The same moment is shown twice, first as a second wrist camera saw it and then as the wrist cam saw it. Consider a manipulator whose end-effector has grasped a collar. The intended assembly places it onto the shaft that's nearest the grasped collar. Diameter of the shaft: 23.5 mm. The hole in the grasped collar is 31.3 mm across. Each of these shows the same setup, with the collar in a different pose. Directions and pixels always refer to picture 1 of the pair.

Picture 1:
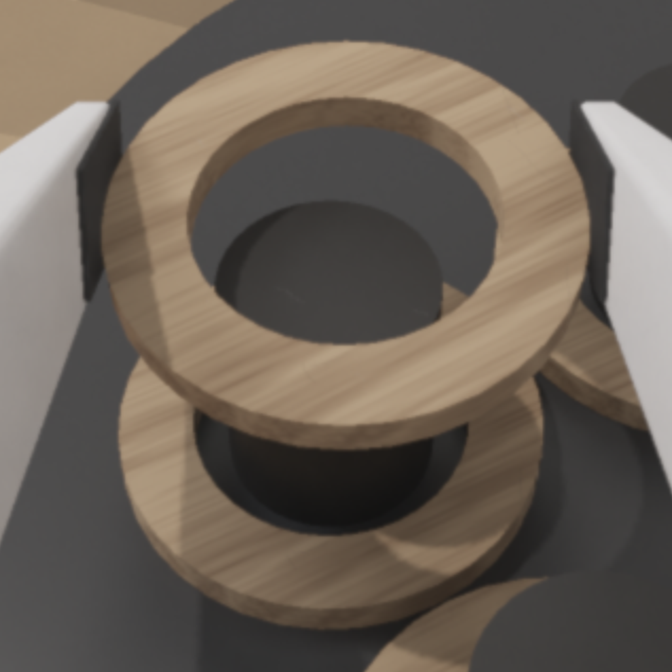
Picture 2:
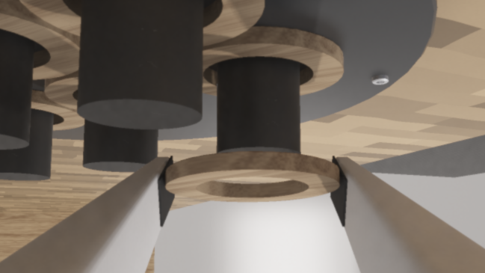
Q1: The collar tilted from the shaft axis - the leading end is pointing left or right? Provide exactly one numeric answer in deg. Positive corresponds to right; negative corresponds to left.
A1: 0
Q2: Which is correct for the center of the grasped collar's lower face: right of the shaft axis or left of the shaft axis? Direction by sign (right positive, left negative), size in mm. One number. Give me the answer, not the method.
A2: 1.8
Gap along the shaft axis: 4.8 mm

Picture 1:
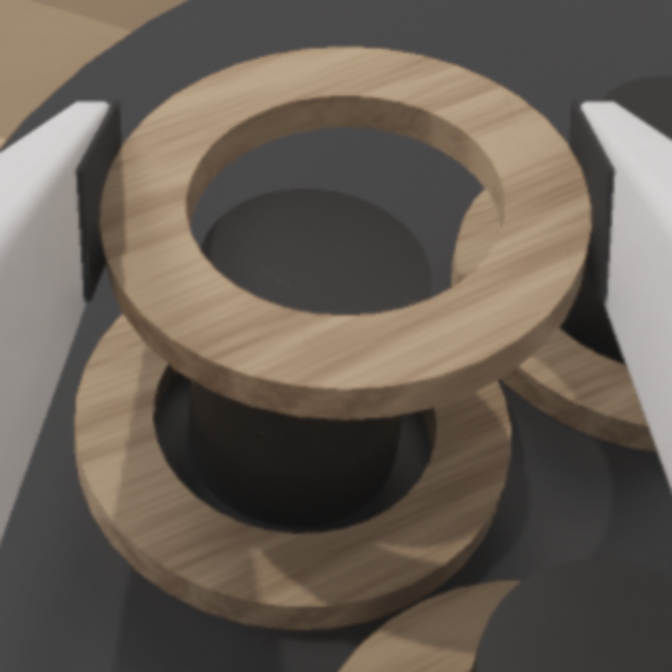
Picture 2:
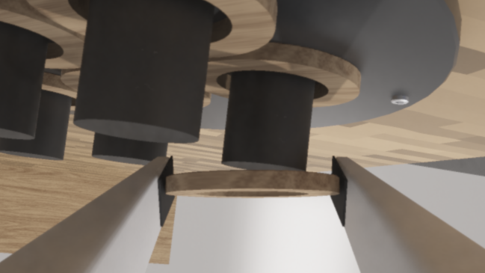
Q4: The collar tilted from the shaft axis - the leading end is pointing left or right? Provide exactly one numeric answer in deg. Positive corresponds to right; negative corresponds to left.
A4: 6
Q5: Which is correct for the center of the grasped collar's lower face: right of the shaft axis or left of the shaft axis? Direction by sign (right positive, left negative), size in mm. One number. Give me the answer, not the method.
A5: 2.4
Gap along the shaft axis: 2.9 mm

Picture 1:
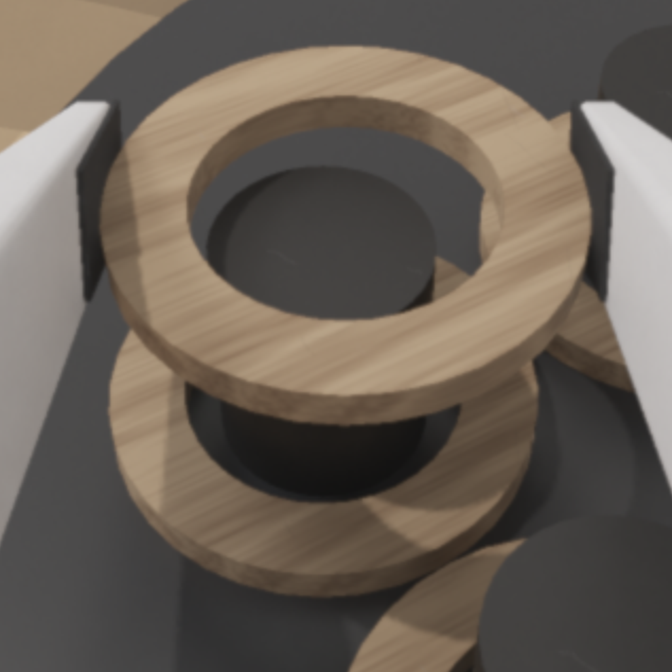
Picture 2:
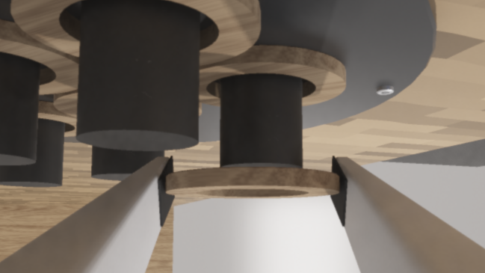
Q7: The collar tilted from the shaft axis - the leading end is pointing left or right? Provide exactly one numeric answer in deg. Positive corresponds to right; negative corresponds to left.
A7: 0
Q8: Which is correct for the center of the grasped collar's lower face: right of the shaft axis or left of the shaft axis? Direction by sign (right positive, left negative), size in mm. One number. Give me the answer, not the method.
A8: 2.4
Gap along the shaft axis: 2.5 mm

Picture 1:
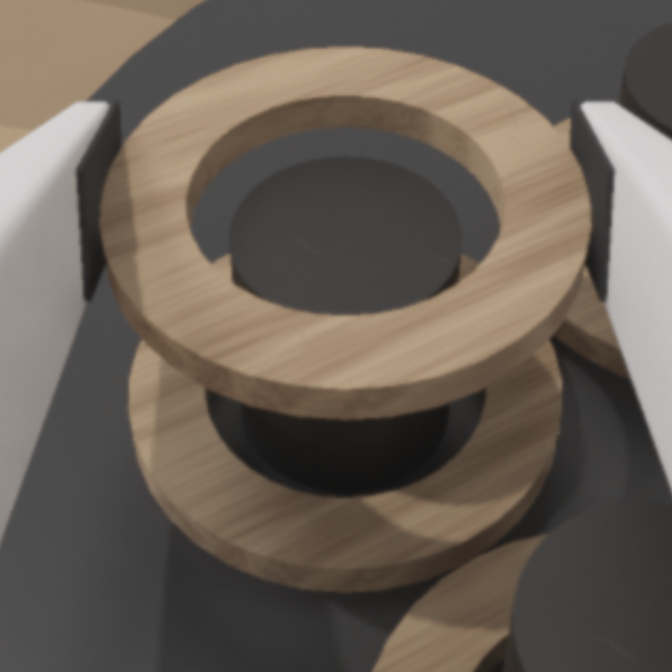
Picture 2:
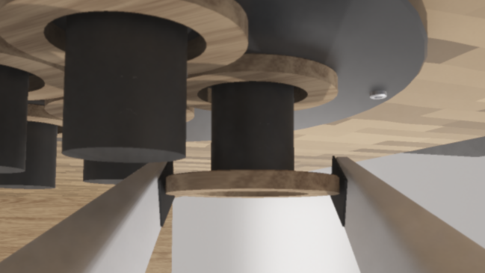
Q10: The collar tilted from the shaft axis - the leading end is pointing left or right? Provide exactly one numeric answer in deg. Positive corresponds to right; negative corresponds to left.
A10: 0
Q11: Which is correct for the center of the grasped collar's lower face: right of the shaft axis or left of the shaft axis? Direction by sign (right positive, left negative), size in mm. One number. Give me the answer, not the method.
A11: 0.0
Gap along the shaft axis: 0.7 mm

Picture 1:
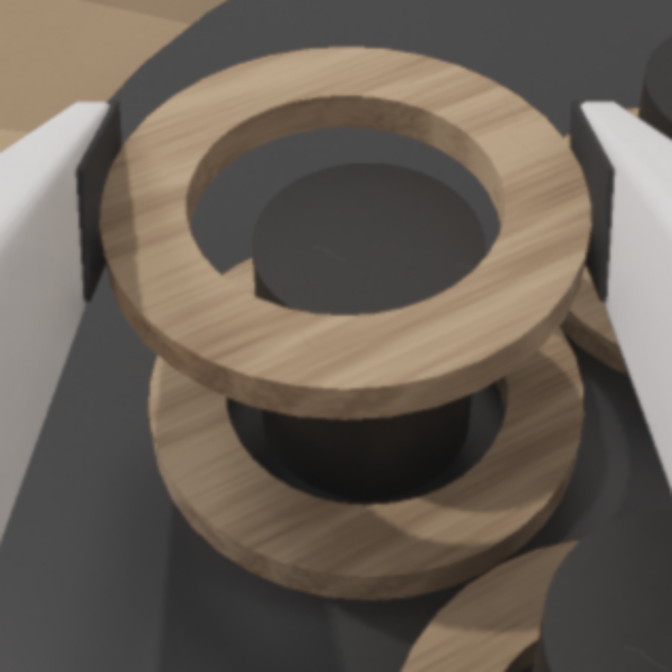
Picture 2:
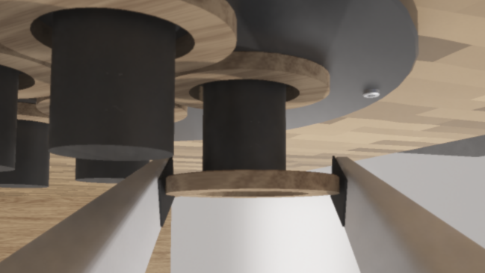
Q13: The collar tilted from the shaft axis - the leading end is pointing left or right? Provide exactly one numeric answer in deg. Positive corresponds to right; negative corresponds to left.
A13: 0
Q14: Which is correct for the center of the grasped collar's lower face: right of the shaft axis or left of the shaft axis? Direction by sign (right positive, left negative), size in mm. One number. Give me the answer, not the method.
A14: -2.3
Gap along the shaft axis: 1.0 mm
